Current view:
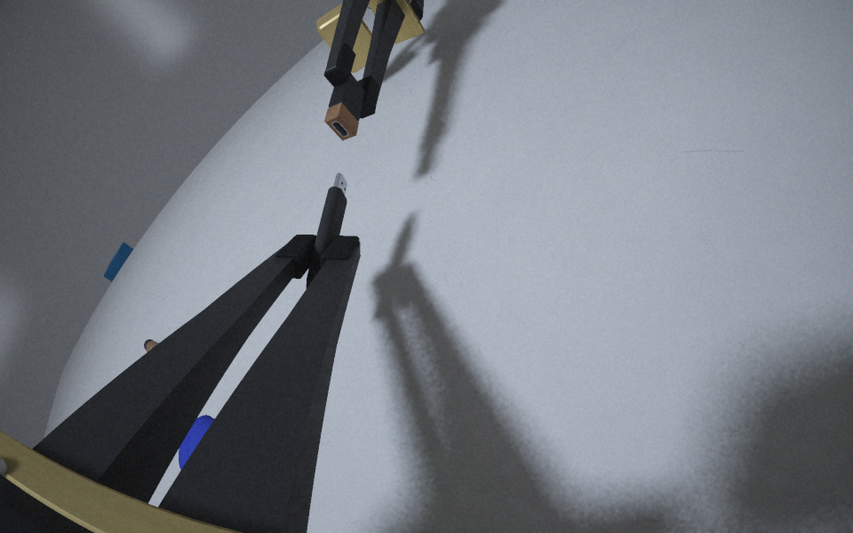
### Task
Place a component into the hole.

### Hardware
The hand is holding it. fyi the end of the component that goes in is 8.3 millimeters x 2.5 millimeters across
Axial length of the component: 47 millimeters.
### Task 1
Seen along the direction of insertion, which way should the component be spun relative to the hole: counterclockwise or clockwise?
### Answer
It should be spun counterclockwise.

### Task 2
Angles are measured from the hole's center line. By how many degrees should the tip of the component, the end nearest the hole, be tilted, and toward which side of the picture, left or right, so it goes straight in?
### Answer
3° to the left

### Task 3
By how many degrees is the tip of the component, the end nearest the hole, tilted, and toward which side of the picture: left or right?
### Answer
3° to the right

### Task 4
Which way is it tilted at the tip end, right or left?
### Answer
right

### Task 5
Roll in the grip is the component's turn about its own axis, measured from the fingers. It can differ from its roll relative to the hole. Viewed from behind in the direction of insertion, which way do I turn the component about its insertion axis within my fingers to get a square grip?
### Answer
Clockwise

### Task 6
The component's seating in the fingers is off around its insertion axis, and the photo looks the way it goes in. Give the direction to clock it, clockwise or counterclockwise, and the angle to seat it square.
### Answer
clockwise, 7°

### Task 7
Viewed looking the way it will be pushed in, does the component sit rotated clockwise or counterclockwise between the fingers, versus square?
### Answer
counterclockwise

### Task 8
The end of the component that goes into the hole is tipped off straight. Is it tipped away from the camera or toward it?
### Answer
toward

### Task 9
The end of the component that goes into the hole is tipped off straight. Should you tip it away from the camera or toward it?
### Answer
away

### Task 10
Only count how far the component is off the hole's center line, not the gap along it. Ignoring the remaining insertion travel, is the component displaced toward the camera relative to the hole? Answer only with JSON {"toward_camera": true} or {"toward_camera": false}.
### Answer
{"toward_camera": false}

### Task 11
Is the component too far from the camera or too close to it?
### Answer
Too far from the camera, by 4 mm.

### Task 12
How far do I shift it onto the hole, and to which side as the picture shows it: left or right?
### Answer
5 mm to the left

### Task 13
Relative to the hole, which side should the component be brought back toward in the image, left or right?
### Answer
Left

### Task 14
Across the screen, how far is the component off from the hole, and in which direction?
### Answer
5 mm to the right
